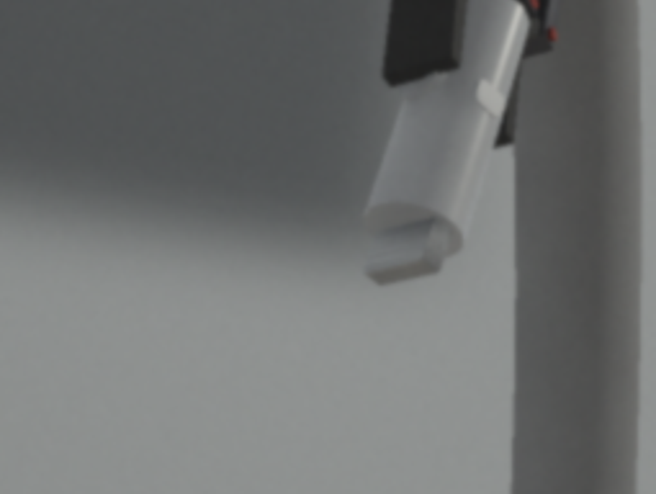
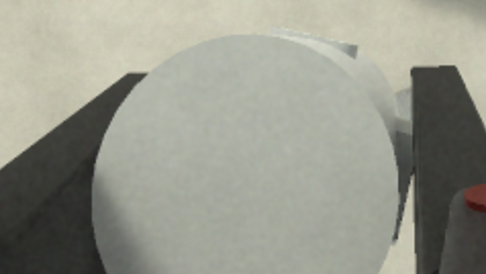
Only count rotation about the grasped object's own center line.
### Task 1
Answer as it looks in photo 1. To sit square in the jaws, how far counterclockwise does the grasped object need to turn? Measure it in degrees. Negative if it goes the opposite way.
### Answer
-14
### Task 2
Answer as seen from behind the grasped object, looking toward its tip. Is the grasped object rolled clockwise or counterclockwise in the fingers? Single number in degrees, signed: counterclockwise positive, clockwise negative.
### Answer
-14
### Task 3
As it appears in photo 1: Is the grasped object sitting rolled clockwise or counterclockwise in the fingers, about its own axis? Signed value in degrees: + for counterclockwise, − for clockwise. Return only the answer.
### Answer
14
